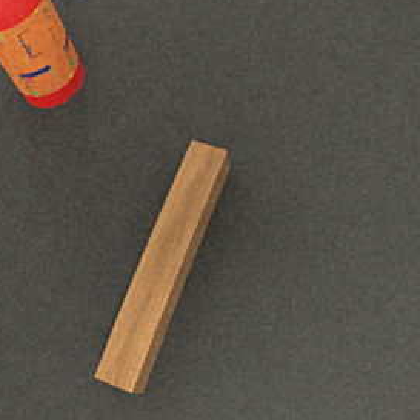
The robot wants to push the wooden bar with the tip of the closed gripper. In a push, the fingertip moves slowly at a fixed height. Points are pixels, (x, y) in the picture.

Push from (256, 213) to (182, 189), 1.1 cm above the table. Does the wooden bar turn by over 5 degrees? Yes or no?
Yes
